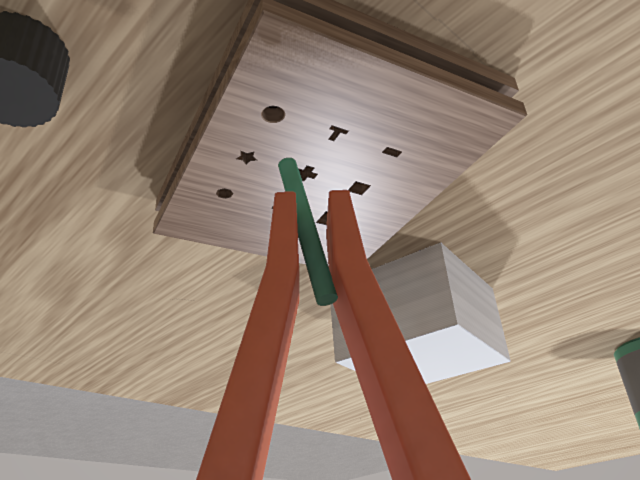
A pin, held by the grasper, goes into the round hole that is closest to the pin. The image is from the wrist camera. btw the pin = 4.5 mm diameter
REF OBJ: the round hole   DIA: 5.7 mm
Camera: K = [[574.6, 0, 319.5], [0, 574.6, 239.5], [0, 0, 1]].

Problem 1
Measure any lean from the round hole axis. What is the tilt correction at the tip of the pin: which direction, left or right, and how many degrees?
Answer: Right, 10°
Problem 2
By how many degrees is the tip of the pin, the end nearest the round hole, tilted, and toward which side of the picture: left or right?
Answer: 10° to the left
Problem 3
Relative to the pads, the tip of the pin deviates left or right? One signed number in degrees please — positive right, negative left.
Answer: -10
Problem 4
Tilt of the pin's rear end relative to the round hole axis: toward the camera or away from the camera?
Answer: Toward
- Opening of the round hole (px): [273, 114]
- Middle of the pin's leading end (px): [287, 164]
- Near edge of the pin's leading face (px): [286, 157]
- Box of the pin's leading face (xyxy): [278, 157, 296, 170]
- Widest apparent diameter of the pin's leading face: 19 px
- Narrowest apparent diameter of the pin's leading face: 13 px
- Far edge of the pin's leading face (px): [287, 170]
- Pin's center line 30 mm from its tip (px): [316, 263]
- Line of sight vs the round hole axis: 46°
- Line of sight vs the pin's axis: 46°
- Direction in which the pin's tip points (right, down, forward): [-0.24, -0.78, 0.58]
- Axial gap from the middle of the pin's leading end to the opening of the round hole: 16.5 mm
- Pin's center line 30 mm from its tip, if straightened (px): [291, 273]
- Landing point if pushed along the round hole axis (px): [285, 113]
